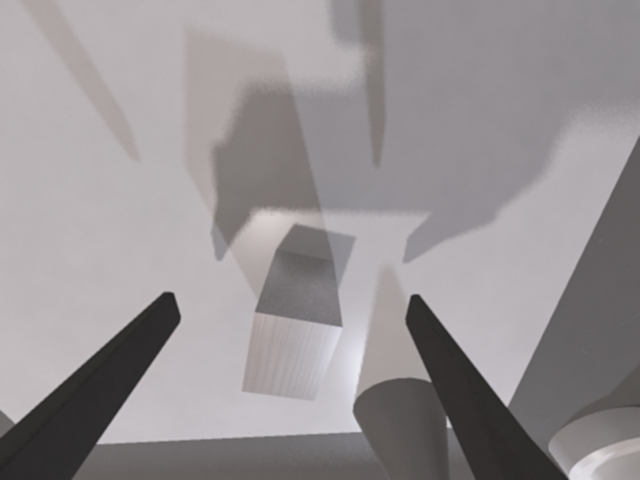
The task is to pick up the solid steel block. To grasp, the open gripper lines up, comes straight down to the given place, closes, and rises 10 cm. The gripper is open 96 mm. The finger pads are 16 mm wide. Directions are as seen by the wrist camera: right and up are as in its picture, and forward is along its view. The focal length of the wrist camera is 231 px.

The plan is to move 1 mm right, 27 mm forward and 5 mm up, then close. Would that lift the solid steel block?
Yes.

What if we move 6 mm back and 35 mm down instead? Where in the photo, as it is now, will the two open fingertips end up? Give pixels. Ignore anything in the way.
(168, 400) and (413, 400)

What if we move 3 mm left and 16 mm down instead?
(171, 344) and (401, 345)
